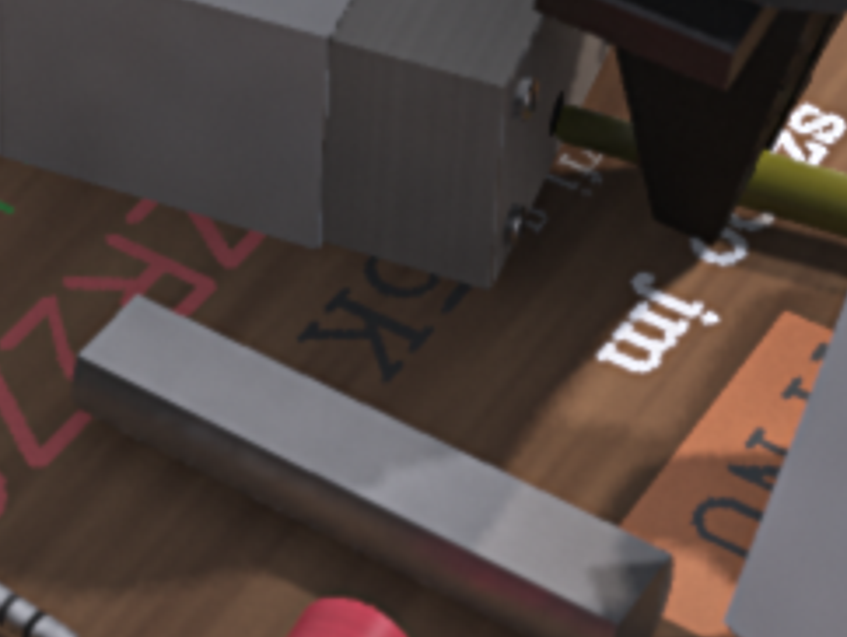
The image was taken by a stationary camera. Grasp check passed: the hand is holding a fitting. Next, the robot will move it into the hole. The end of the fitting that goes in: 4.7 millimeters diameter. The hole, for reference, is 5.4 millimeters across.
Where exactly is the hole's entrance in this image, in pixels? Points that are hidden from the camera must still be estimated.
(556, 113)
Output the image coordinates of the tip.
(560, 121)
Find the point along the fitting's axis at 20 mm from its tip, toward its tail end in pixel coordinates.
(725, 170)
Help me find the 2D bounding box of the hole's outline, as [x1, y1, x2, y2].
[549, 91, 563, 135]
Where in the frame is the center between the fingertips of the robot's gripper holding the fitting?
(712, 186)
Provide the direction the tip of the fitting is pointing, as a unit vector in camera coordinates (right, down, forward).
[-0.92, -0.23, 0.32]
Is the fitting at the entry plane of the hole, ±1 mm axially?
Yes
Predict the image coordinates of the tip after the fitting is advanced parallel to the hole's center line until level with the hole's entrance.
(559, 121)
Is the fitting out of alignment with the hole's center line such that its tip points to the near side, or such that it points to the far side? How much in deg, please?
2° to the near side
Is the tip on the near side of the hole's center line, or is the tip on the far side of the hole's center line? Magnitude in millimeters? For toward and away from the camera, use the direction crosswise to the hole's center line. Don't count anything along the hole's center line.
2.6 mm to the far side
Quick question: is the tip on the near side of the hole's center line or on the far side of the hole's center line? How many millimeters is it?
2.6 mm to the far side
